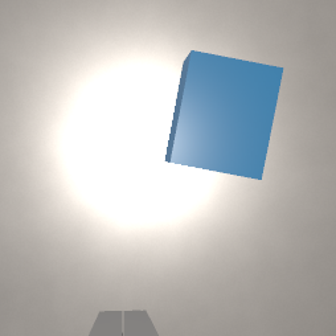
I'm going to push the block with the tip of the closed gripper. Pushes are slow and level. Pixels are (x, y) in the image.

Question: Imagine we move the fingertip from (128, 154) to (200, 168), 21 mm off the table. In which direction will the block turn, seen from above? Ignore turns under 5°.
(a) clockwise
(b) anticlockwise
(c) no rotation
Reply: b
